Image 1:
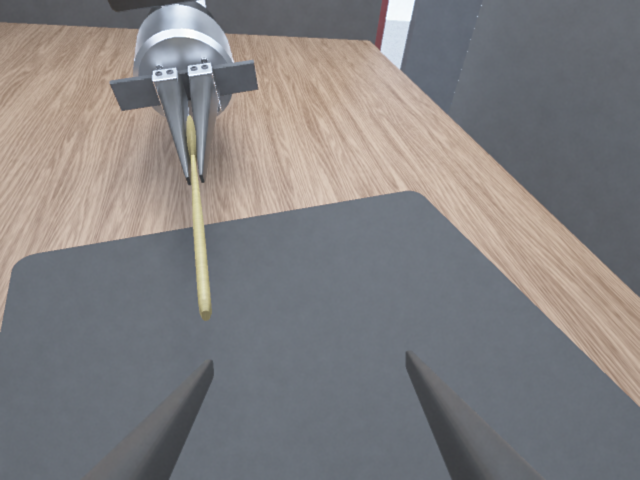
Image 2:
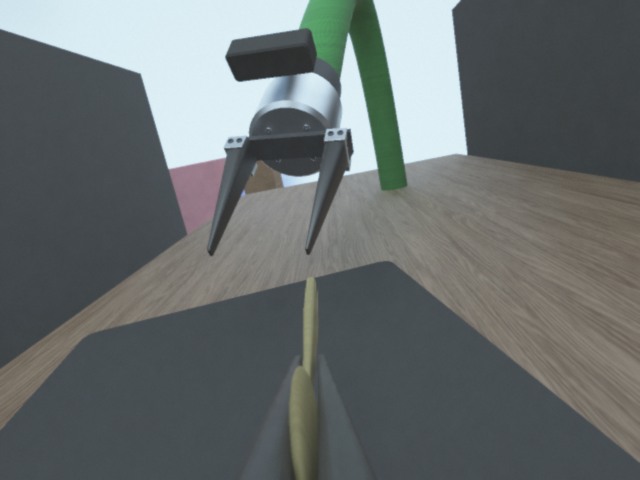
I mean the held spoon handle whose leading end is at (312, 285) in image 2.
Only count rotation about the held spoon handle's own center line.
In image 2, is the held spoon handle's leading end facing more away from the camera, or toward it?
away
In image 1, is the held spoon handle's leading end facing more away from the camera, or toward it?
toward
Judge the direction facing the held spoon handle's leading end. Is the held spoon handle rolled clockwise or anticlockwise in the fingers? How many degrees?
9 degrees clockwise
